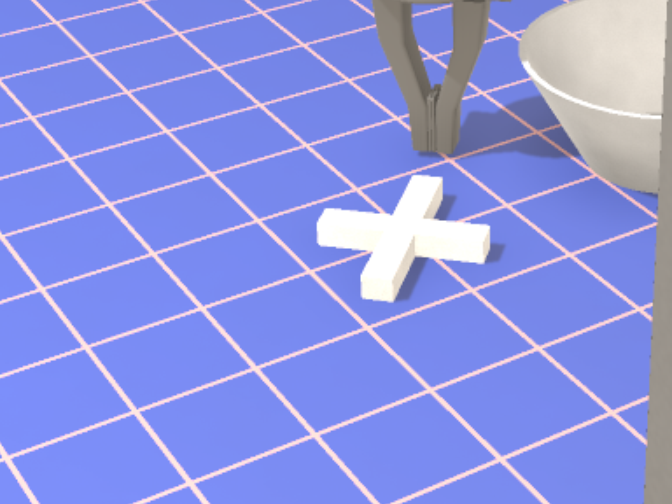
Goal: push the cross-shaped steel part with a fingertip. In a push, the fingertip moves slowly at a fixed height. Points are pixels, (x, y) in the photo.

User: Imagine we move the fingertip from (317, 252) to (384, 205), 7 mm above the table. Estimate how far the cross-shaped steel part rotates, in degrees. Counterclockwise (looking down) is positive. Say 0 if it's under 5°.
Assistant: -47
